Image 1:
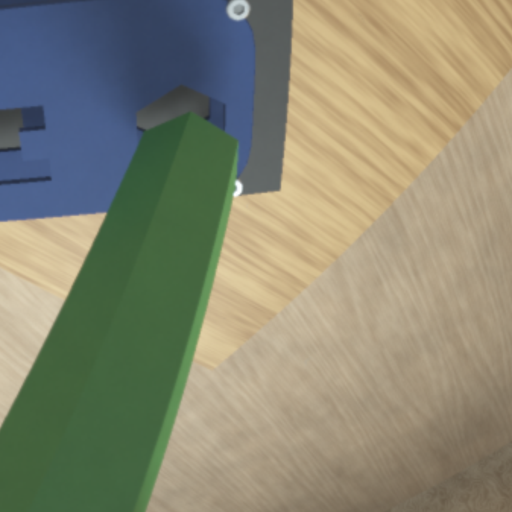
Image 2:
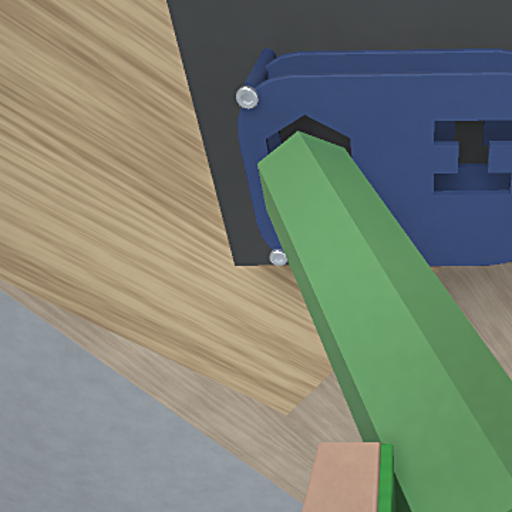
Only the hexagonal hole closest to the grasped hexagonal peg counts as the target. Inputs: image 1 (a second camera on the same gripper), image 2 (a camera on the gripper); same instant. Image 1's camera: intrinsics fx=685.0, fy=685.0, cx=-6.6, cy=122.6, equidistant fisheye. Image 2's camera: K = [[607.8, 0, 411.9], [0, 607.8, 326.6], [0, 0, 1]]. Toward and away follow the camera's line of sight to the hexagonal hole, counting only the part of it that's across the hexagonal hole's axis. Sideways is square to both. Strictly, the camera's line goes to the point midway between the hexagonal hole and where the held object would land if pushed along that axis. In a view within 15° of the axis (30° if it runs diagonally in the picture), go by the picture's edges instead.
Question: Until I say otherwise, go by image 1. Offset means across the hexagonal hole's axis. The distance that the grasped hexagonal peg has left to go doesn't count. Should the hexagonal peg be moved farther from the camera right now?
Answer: No

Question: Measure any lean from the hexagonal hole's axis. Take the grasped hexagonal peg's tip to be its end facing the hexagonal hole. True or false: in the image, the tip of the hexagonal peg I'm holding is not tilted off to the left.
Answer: True

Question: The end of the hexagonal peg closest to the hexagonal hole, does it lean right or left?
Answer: It leans right.

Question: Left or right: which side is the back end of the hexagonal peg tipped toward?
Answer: Left
